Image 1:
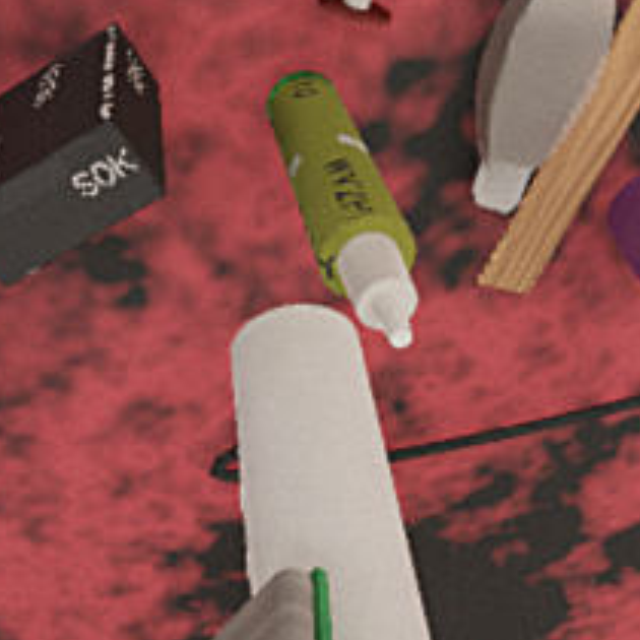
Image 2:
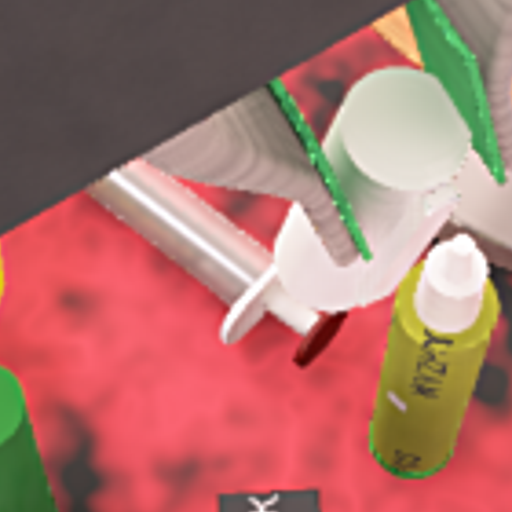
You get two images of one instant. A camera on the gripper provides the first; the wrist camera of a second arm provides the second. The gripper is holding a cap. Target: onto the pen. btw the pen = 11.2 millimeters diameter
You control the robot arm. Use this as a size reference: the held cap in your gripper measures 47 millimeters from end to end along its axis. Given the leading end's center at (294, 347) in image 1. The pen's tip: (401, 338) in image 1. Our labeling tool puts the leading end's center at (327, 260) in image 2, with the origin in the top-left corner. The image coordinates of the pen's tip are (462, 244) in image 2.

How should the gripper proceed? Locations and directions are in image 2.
Tilt the cap's back end 10° left and 4° farther from the camera, pivoting on its leading end. Shift the cap 19 mm right and 15 mm farther from the camera. Then slide it straight on.
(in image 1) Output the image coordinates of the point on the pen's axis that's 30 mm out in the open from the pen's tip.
(464, 488)
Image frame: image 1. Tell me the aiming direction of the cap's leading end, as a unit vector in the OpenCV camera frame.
[-0.12, -0.72, 0.68]
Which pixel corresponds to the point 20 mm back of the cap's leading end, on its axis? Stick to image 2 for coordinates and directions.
(357, 210)
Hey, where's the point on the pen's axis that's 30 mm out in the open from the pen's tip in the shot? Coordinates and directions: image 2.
(487, 150)
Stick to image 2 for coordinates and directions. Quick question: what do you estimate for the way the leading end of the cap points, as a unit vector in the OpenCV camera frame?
[-0.19, 0.37, 0.91]
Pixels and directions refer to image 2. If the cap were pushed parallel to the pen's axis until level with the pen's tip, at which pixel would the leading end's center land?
(322, 309)
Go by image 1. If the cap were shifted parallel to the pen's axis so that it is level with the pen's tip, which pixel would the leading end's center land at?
(274, 267)
